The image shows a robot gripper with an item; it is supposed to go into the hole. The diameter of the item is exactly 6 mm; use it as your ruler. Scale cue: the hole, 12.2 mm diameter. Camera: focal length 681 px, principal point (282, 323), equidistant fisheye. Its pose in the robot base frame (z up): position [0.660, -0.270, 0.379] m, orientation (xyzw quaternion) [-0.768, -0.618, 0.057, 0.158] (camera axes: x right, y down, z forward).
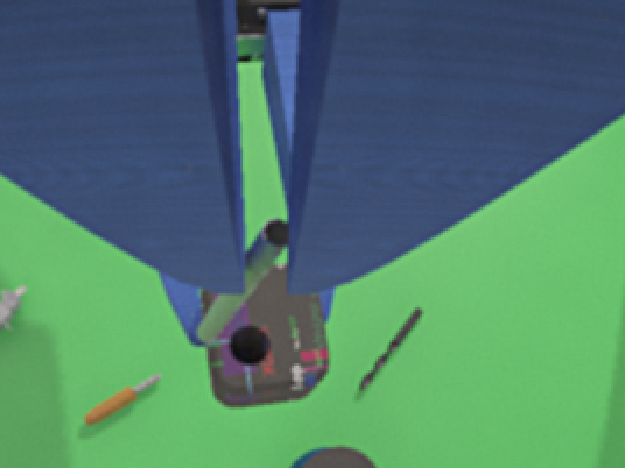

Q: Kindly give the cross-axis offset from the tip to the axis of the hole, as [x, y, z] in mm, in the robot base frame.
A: [4.2, 11.7, 0.0]
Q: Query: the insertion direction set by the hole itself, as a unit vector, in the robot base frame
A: [-0.06, 0.02, -1.00]
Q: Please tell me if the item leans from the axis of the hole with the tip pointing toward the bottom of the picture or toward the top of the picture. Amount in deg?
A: down, 2°
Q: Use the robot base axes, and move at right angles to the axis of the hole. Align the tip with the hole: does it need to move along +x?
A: yes
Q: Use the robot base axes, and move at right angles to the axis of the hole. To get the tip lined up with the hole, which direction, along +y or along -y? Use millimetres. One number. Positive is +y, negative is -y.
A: 11.7
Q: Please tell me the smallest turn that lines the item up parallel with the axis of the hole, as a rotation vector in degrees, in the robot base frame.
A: [11, -1, -1]
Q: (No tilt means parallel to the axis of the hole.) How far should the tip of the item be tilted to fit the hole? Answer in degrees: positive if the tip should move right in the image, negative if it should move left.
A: +11°
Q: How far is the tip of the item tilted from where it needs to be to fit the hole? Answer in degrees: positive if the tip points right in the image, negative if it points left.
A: -11°
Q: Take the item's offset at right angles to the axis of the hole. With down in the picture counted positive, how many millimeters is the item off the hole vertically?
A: -1.5 mm
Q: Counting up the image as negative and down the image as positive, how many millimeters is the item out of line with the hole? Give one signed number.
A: -1.5 mm
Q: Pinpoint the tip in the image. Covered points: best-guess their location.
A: (207, 332)
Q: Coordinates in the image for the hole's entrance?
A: (249, 345)
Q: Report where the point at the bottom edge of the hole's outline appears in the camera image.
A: (249, 365)
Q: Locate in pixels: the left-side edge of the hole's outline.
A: (228, 344)
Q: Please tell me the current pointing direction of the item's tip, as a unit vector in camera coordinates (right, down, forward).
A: [-0.28, 0.28, 0.92]
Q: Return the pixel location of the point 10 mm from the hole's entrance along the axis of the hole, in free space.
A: (251, 337)
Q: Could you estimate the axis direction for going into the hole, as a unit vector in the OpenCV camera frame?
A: [-0.10, 0.26, 0.96]
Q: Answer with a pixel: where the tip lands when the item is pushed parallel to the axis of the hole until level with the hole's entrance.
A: (207, 339)
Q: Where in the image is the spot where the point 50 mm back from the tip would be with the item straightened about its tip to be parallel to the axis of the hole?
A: (205, 275)
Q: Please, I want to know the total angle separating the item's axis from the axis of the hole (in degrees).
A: 11°
